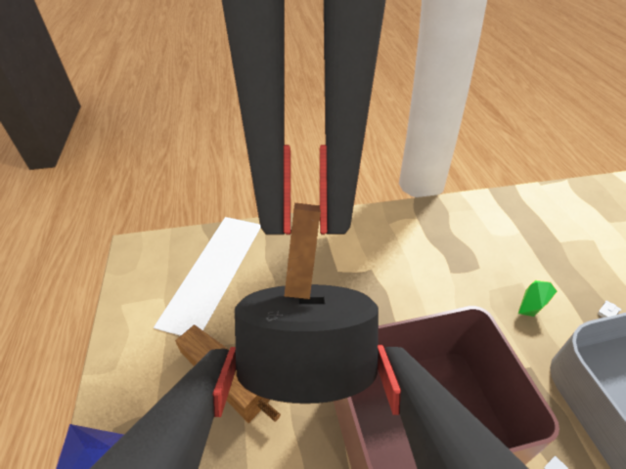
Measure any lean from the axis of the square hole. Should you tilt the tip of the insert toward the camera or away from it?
toward

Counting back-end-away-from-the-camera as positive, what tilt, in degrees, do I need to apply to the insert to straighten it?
11 degrees

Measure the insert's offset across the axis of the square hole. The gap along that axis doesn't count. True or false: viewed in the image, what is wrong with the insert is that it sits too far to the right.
False

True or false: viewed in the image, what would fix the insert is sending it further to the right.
True

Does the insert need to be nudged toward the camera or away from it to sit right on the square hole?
Toward it

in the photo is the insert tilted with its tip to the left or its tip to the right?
left

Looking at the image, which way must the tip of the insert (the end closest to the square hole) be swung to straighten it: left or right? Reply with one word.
right
